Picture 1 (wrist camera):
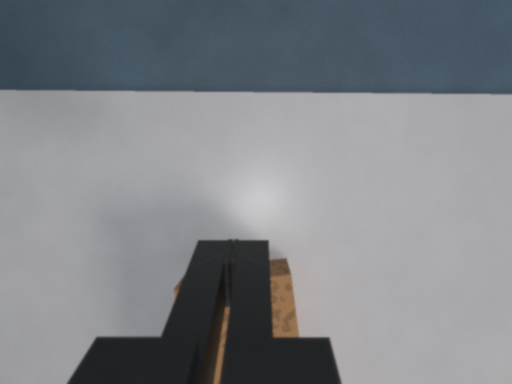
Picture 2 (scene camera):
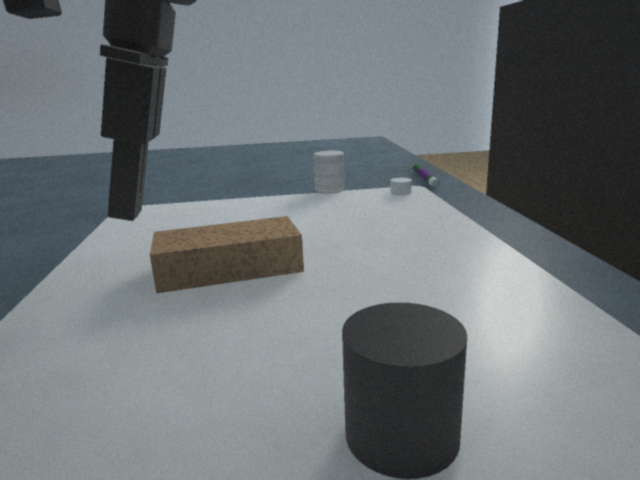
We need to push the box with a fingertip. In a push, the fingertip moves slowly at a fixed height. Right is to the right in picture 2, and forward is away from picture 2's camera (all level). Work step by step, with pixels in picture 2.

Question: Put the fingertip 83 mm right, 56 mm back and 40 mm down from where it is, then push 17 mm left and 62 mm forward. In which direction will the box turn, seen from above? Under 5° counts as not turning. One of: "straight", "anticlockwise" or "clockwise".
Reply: Center of mass: (227, 251)
Path: (238, 300) to (228, 262)
The line of the push goes through the center of mass.
That leaves almost no lever to turn it.
Answer: straight
